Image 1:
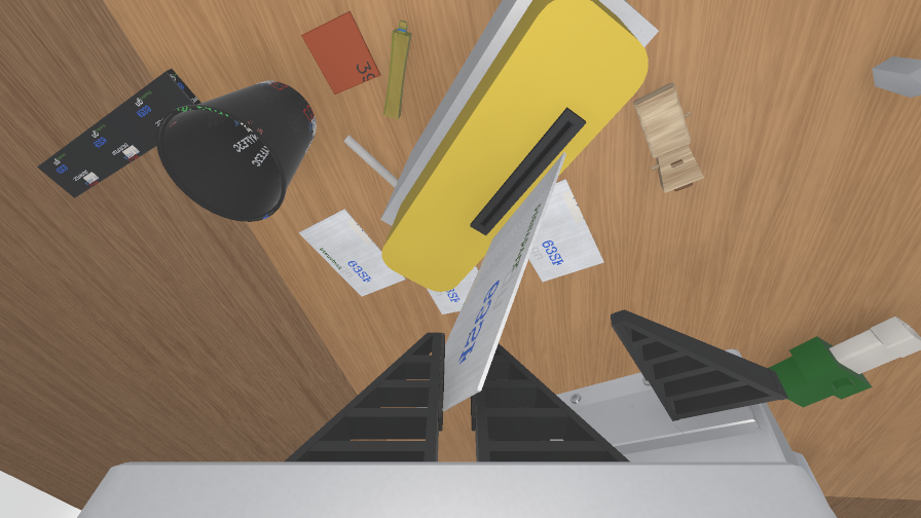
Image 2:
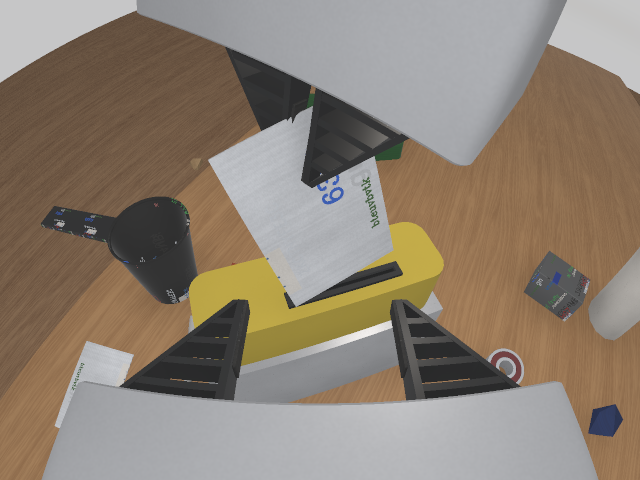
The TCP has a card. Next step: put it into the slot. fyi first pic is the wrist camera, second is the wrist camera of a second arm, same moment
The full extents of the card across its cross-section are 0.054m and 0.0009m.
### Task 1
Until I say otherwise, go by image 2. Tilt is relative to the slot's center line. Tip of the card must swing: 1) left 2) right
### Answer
1
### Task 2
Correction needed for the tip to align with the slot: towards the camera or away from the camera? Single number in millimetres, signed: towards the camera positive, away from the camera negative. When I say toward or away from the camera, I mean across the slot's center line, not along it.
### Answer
-3.7
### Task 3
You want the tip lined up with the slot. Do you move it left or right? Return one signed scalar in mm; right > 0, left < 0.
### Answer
0.4
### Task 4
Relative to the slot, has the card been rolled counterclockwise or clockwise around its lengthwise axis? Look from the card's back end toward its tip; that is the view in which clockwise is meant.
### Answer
counterclockwise
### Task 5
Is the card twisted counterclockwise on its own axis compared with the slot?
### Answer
yes
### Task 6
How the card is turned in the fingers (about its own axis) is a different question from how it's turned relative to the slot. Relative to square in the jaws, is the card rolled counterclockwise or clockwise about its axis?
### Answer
clockwise
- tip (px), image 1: [524, 201]
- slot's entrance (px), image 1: [521, 180]
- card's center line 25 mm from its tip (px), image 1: [505, 247]
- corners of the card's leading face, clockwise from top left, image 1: [562, 154], [564, 156], [496, 237], [494, 236]
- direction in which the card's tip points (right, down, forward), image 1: [0.36, -0.72, 0.59]
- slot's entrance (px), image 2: [345, 283]
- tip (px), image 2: [345, 277]
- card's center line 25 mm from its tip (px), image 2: [332, 244]
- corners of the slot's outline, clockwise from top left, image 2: [293, 296], [392, 267], [393, 270], [294, 299]
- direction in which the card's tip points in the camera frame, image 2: [0.27, 0.65, 0.71]
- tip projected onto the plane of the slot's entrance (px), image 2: [343, 289]
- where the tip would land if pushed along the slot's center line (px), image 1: [524, 188]
